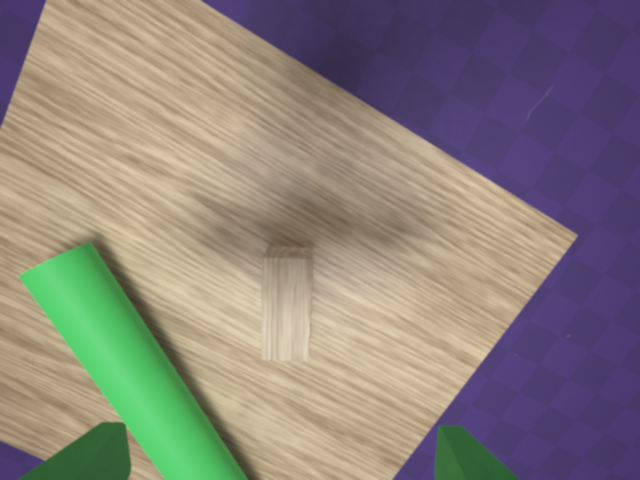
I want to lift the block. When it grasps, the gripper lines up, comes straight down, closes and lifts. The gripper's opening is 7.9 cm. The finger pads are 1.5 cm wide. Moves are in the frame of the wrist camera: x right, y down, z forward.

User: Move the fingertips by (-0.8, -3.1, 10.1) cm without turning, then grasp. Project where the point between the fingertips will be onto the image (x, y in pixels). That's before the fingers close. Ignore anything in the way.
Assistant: (287, 282)

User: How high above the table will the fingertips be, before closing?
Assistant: 2.9 cm

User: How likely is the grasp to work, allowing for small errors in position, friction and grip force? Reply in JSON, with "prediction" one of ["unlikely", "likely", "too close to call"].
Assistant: {"prediction": "unlikely"}

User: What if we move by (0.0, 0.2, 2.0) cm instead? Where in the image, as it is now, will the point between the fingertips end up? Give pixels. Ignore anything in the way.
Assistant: (288, 416)

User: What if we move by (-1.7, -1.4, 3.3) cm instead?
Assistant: (242, 352)

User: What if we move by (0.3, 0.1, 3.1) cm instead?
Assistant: (301, 396)

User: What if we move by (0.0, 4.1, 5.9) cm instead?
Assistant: (296, 465)
